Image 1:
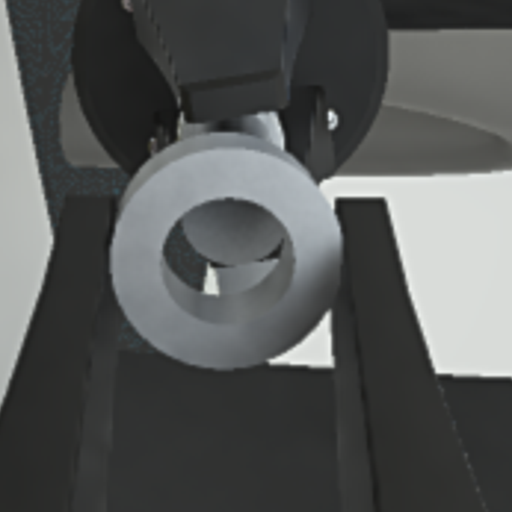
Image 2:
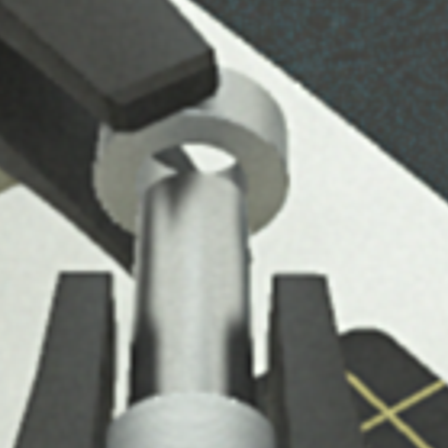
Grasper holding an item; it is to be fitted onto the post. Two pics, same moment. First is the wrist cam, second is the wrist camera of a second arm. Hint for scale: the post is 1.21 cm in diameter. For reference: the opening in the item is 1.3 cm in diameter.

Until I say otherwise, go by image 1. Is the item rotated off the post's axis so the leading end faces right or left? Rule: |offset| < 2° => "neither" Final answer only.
left
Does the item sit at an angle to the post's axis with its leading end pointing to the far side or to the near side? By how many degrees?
2° to the far side
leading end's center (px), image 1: x=222, y=237
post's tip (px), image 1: x=235, y=214
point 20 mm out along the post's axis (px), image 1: x=240, y=281
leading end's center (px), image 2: x=191, y=186
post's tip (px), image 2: x=193, y=212
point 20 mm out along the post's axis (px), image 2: x=194, y=103
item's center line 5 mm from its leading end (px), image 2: x=193, y=156
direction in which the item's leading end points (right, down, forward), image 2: [-0.03, 0.74, -0.68]
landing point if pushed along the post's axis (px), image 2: x=191, y=223
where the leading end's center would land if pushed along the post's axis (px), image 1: x=221, y=218
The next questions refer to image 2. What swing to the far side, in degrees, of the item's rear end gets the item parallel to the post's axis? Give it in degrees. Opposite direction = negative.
+3
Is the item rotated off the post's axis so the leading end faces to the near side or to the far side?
far side
